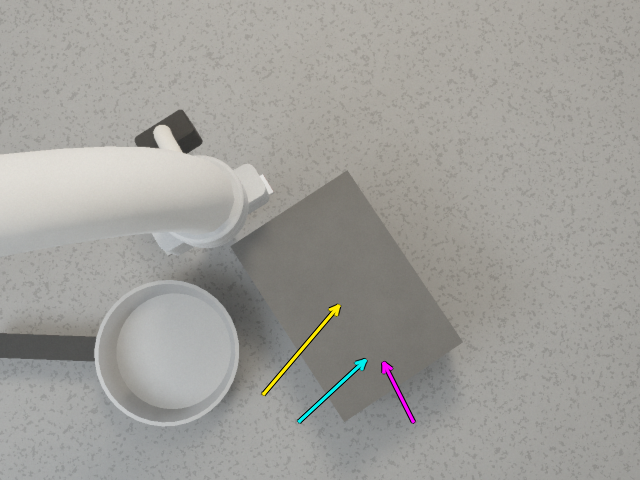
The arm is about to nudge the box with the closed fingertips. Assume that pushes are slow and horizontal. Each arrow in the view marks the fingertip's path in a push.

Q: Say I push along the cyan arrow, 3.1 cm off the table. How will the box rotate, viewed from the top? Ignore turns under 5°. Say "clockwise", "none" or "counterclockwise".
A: counterclockwise
